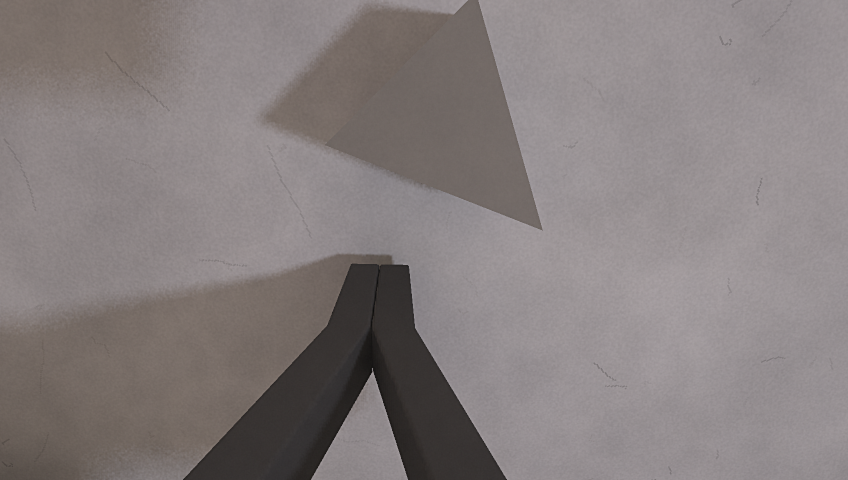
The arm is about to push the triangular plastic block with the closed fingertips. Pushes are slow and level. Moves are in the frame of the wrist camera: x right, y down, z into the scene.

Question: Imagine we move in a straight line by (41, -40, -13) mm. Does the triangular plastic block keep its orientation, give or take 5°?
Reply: No

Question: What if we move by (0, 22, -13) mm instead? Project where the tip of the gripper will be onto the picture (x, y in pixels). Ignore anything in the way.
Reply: (373, 389)

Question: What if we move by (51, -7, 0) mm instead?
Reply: (585, 259)

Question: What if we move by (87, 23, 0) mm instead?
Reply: (729, 378)
